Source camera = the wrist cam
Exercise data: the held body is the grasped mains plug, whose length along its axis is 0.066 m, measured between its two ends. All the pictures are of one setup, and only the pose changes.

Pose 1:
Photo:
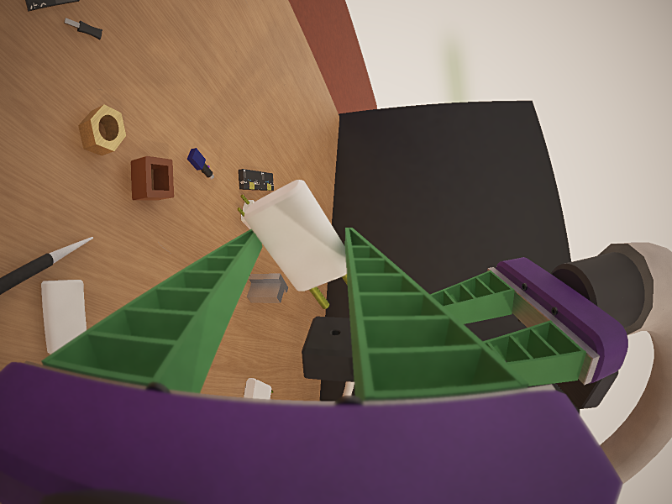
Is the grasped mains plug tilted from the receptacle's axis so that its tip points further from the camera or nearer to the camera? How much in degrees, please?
10.0° further
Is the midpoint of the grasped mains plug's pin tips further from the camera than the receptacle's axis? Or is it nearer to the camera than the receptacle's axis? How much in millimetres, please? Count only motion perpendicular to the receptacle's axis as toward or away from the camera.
0.8 mm further
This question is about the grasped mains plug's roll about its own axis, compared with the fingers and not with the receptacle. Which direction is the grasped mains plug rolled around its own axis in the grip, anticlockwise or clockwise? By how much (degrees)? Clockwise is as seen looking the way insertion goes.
5.1° clockwise

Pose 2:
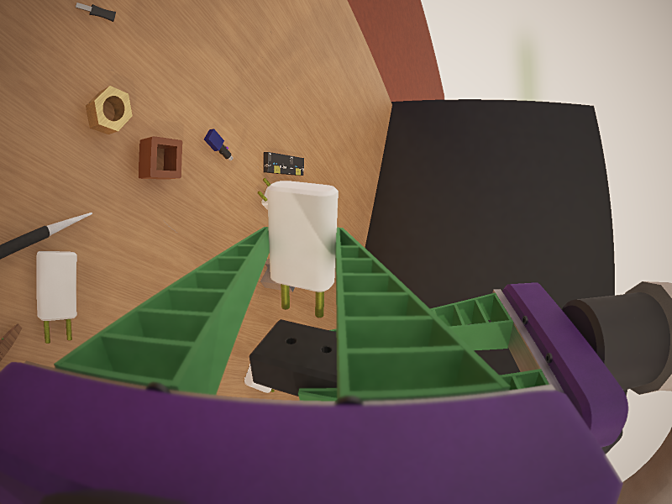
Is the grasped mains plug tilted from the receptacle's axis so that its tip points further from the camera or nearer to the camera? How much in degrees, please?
0.0°
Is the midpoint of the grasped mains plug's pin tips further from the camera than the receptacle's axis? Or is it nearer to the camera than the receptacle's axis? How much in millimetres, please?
13.7 mm further
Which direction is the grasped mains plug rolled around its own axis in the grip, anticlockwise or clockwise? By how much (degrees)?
19.6° clockwise

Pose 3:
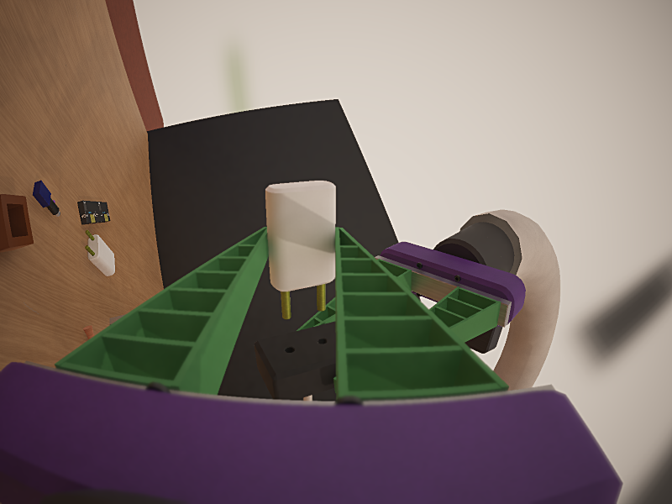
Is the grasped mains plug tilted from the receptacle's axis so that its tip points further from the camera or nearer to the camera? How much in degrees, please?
0.3° further
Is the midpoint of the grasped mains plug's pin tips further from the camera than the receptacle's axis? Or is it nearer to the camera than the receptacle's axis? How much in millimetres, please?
0.1 mm nearer
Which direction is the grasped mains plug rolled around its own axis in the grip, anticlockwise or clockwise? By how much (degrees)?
26.6° anticlockwise

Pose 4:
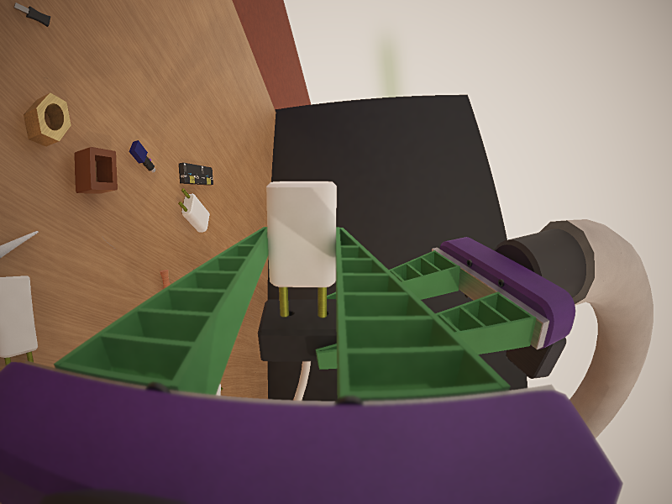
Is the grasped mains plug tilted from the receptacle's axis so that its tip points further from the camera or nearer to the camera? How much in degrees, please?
6.3° nearer
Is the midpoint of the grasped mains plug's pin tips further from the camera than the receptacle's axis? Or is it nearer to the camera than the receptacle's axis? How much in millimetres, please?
14.6 mm nearer
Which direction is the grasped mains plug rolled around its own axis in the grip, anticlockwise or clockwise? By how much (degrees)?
0.0°

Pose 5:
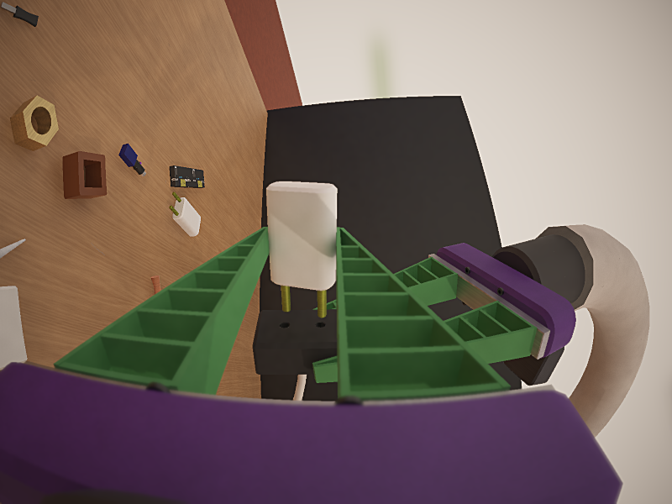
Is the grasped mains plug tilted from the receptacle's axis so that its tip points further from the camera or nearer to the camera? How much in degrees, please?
0.0°
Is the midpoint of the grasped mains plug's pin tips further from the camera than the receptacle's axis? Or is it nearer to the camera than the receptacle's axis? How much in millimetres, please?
2.7 mm nearer
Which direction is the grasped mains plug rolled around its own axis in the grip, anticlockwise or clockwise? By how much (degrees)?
14.5° clockwise
